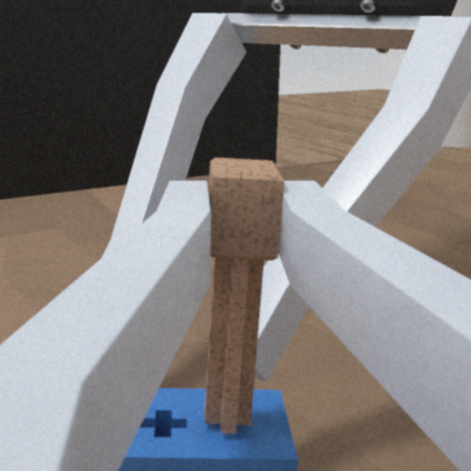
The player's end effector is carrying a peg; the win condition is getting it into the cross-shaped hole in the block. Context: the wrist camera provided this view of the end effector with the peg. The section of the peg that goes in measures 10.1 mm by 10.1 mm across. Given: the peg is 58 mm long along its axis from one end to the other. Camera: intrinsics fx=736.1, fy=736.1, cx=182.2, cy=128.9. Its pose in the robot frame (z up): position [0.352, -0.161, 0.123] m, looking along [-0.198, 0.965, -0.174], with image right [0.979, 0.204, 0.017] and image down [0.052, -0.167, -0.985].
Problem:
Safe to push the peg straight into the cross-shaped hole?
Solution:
Not yet. Swing the peg's top 2° left, pivoting on its lower end. Move the peg 14.2 mm left and 0.6 mm farther from the camera. Then slide it straight in.
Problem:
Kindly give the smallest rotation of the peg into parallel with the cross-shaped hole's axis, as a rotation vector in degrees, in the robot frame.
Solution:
[0, -2, 0]
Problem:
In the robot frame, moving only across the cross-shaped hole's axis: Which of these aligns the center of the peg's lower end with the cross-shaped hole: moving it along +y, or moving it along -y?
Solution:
-y
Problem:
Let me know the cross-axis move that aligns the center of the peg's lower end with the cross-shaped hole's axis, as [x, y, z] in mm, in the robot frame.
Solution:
[-14.1, -1.9, 0.0]
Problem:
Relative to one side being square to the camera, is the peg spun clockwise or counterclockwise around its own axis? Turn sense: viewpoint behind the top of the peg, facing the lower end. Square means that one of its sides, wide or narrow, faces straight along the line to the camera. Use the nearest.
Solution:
Counterclockwise
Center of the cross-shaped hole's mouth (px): [163, 423]
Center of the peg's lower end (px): [227, 420]
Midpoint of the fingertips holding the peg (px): [241, 214]
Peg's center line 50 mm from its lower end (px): [243, 201]
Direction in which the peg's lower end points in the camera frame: [-0.06, 0.98, 0.18]
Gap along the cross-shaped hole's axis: 1.5 mm
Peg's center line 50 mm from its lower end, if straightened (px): [233, 201]
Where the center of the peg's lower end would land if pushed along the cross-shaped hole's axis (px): [227, 426]
